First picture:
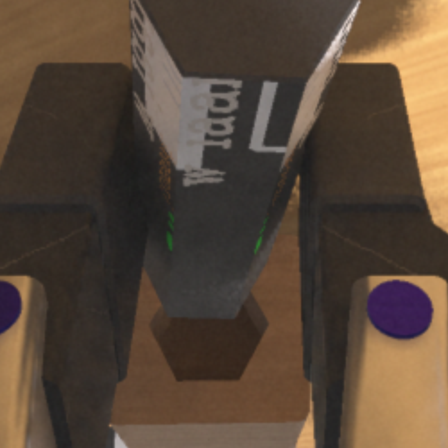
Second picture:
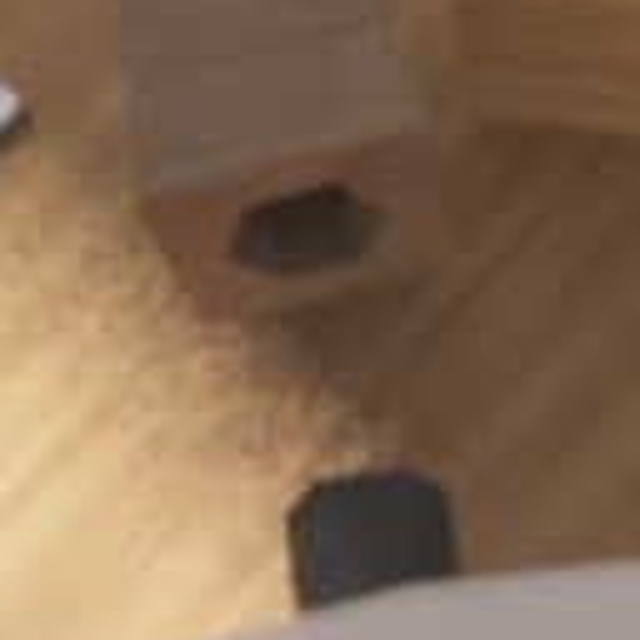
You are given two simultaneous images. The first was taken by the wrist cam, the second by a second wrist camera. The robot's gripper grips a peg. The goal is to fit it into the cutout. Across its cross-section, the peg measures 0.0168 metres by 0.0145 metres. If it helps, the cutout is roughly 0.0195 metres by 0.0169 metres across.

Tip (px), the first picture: [203, 261]
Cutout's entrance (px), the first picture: [209, 324]
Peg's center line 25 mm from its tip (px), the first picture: [214, 191]
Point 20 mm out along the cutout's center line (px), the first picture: [205, 289]
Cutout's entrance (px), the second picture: [307, 234]
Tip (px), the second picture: [364, 498]
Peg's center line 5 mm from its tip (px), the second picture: [370, 544]
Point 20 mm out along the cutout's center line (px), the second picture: [341, 391]
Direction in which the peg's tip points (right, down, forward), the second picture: [-0.12, -0.91, 0.39]
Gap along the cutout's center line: 32.2 mm
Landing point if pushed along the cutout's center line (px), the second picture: [307, 236]
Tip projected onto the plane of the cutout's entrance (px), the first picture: [209, 322]
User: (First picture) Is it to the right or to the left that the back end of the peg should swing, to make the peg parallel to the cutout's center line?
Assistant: Left
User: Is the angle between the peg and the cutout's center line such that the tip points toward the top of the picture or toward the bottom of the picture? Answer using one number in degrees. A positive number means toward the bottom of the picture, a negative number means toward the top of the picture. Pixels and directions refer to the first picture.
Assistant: -0.3
